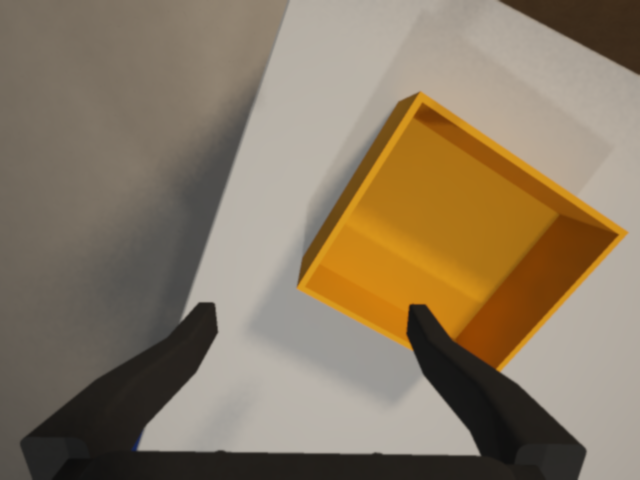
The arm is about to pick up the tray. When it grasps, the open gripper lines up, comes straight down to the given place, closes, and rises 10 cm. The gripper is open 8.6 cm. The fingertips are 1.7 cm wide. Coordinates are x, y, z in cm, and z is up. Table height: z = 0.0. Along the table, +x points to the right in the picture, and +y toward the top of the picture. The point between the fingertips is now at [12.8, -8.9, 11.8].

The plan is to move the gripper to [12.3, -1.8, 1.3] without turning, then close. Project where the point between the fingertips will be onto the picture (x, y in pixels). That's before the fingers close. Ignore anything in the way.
[309, 148]

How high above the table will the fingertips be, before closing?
1.3 cm

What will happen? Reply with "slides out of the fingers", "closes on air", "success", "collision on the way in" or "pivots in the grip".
collision on the way in
